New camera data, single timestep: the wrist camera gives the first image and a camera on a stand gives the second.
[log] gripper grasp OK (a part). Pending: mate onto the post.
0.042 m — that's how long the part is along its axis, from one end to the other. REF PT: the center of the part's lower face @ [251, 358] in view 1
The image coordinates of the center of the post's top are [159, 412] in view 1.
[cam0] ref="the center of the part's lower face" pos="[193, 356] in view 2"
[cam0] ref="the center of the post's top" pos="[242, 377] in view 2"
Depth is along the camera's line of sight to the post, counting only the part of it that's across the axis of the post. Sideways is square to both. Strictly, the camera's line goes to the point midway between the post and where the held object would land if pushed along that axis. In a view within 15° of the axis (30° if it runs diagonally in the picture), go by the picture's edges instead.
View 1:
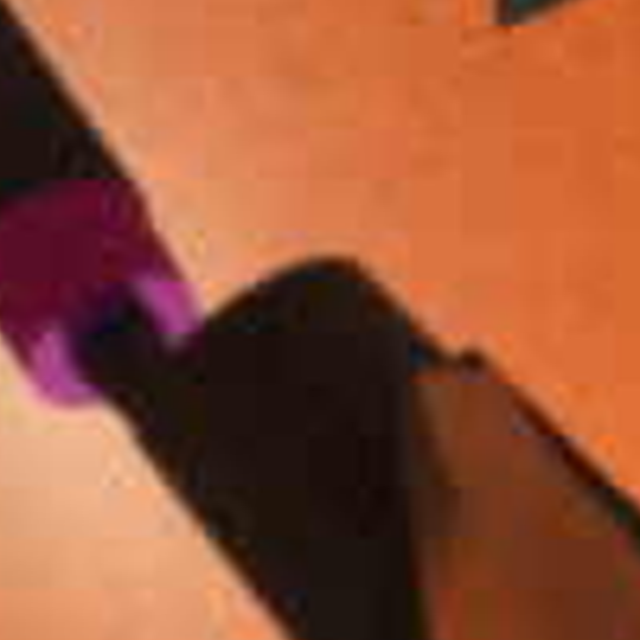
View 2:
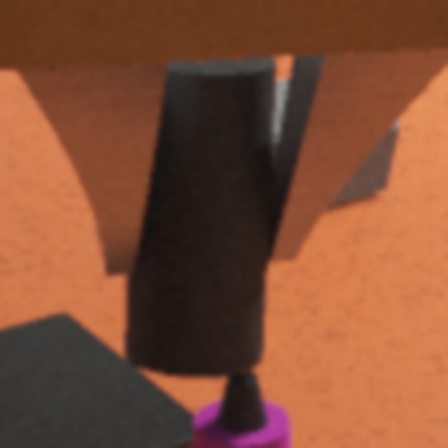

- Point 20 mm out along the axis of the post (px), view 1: [299, 622]
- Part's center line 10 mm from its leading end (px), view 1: [338, 457]
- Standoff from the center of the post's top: 1.7 mm
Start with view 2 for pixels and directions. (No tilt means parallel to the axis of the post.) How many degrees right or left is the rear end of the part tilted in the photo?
2° right.
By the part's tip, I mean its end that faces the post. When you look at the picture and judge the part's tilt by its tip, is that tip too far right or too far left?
The tip is too far left.
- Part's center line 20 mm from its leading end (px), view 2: [198, 220]
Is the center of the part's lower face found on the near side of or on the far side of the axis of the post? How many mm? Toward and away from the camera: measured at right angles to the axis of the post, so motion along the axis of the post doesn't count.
3.2 mm to the far side
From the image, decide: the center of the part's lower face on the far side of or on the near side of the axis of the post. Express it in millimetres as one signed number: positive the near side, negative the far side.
-3.2
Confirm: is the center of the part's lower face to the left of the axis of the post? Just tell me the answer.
Yes
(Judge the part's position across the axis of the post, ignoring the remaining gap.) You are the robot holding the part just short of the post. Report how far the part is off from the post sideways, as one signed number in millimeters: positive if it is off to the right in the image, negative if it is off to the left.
-6.9 mm
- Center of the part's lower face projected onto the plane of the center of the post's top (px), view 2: [194, 366]
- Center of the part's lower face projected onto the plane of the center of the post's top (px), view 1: [239, 342]
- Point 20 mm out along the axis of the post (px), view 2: [243, 249]
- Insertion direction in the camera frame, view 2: [-0.02, 0.85, 0.53]
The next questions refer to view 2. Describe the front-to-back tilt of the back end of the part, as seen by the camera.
Leaning away from the camera
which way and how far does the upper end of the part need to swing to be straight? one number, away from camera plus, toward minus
-9°
